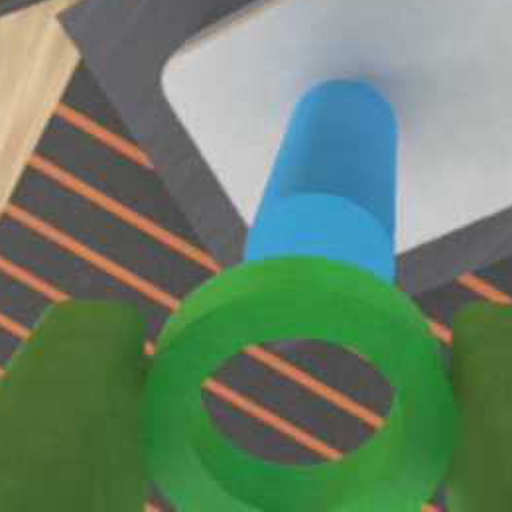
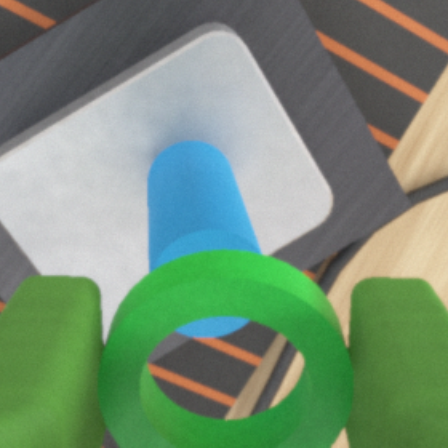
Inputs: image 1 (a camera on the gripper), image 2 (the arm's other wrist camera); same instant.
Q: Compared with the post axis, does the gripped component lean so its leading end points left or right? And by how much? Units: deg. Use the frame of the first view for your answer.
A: 7 deg left
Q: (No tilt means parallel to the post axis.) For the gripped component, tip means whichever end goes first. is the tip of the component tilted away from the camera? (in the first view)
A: yes
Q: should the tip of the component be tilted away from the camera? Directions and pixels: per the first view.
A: no
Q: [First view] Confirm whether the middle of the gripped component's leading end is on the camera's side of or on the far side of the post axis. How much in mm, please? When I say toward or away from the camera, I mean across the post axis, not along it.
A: 2 mm to the far side
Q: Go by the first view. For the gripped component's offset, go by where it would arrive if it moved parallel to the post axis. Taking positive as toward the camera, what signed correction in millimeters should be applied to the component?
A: +2 mm
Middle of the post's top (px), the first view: [318, 260]
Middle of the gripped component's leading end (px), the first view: [297, 384]
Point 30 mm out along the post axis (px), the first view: [282, 450]
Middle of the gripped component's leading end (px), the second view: [225, 354]
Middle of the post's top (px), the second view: [209, 284]
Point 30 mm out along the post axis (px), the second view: [236, 436]
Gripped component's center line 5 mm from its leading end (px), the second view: [225, 383]
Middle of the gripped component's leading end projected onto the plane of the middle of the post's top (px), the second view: [210, 272]
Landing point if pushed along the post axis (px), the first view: [317, 275]
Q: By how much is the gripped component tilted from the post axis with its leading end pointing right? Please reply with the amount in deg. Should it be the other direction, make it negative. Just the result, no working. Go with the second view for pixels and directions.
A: +8
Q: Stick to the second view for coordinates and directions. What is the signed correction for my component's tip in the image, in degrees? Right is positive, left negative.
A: -8°
